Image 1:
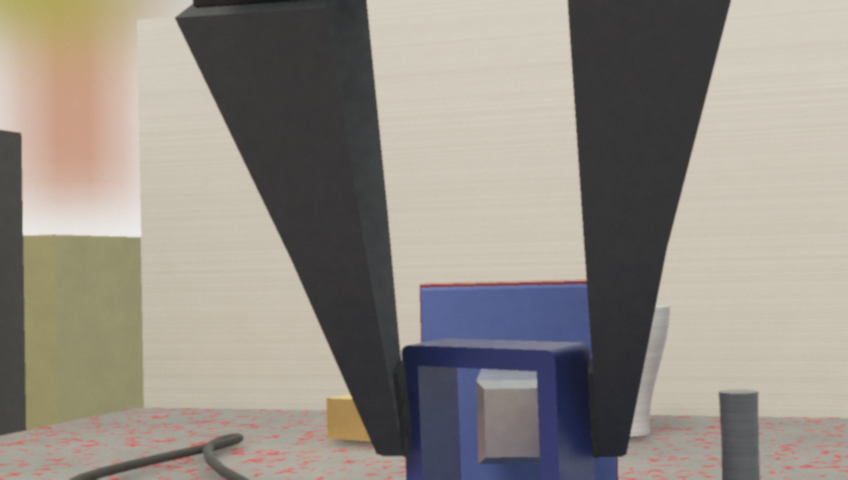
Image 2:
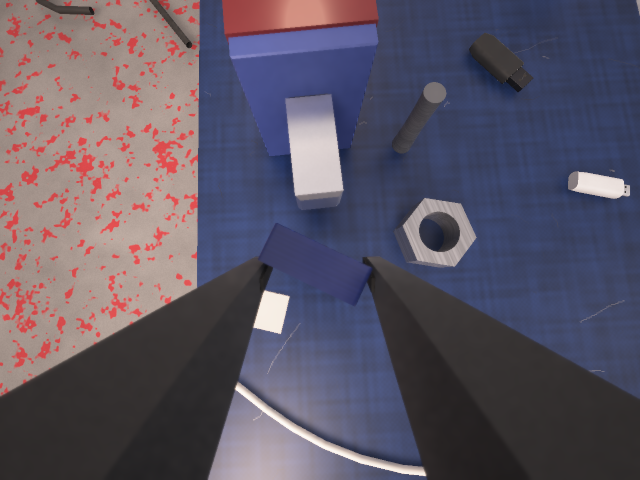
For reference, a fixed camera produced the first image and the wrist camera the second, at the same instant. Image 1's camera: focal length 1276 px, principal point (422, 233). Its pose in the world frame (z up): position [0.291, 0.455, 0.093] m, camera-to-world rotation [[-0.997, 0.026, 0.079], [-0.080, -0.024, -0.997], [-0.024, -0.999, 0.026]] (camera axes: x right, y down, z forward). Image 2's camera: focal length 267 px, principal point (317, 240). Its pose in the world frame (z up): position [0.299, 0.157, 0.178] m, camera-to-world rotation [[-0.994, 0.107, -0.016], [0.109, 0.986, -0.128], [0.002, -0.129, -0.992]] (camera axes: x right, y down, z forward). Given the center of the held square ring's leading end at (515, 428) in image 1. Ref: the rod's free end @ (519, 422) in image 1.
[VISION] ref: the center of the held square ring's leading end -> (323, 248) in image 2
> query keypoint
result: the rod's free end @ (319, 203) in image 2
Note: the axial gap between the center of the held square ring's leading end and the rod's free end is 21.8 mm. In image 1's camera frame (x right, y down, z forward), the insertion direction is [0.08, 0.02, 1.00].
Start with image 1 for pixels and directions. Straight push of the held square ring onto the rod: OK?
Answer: No. Tilt the held square ring's rear end 32° right and 3° up in the image, pivoting on its leading end. Then slide it straight on.

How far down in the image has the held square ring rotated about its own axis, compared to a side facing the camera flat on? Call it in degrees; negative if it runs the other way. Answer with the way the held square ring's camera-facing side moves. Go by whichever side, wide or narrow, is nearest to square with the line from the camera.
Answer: 18
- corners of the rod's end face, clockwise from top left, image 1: (483, 388), (552, 387), (554, 456), (485, 457)
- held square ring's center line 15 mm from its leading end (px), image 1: (481, 438)
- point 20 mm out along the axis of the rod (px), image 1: (518, 432)
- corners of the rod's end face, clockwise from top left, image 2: (300, 200), (339, 196), (336, 206), (302, 210)
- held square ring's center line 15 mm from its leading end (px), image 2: (309, 277)
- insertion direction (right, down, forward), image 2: [-0.11, -0.99, 0.13]
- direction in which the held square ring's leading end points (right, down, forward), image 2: [0.43, -0.90, 0.08]
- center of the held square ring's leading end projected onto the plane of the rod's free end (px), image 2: (318, 203)
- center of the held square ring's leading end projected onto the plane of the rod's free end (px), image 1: (516, 417)
